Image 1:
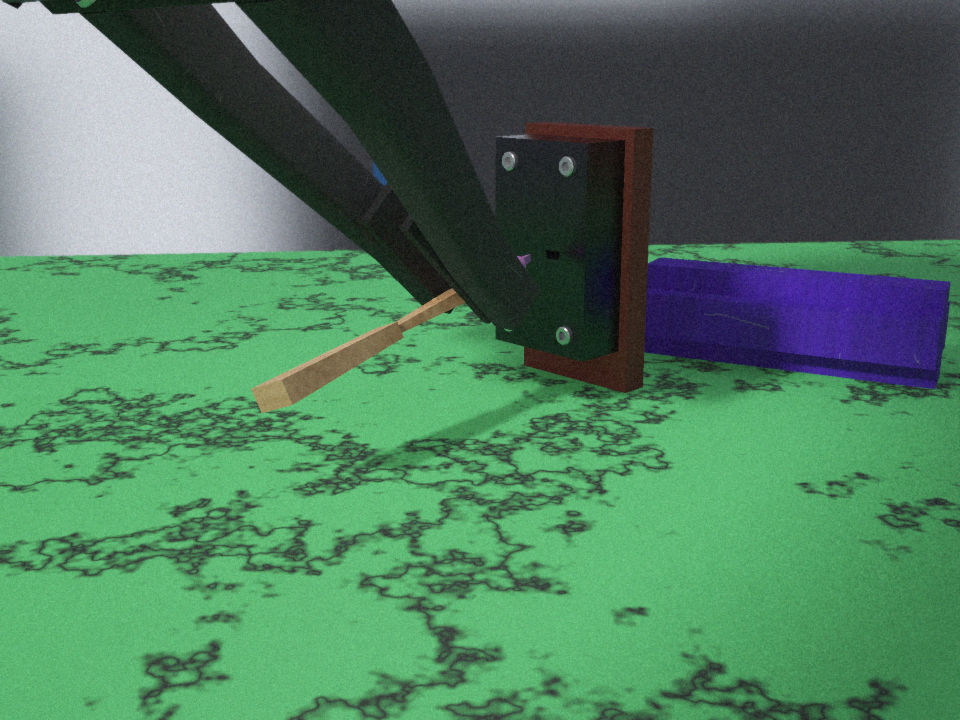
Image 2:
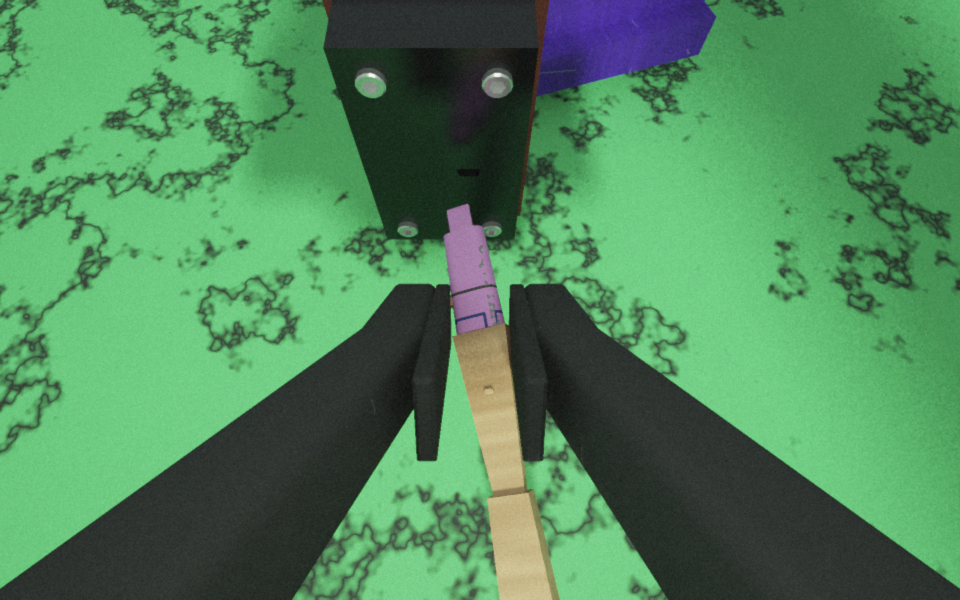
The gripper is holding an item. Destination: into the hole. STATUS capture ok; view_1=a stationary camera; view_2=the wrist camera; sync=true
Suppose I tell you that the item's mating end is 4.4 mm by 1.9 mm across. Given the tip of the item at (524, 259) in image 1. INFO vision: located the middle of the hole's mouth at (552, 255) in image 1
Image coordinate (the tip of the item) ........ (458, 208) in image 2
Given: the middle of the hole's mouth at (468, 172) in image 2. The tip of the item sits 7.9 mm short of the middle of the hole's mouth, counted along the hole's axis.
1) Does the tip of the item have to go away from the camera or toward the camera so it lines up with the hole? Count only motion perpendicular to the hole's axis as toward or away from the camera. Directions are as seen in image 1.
Toward

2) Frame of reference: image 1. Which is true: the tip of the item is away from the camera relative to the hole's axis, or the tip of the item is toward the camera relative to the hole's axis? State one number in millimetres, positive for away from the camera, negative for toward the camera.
1.7

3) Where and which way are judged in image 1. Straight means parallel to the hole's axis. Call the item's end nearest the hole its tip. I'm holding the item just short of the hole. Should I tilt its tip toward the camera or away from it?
Toward the camera.

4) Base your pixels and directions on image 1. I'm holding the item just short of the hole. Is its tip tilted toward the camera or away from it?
Away from the camera.

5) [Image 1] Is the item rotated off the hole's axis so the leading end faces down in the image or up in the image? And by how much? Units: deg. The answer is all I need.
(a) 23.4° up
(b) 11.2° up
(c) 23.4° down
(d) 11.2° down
b

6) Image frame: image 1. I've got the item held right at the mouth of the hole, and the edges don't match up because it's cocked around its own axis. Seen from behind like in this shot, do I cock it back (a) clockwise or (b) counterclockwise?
a
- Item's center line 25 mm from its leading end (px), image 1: (461, 293)
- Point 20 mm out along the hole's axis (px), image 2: (467, 267)
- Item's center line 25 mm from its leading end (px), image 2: (483, 342)
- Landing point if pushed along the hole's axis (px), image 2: (459, 173)
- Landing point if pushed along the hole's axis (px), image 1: (547, 255)

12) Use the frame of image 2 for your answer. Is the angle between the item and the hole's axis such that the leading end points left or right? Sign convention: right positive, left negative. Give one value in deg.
-10.4
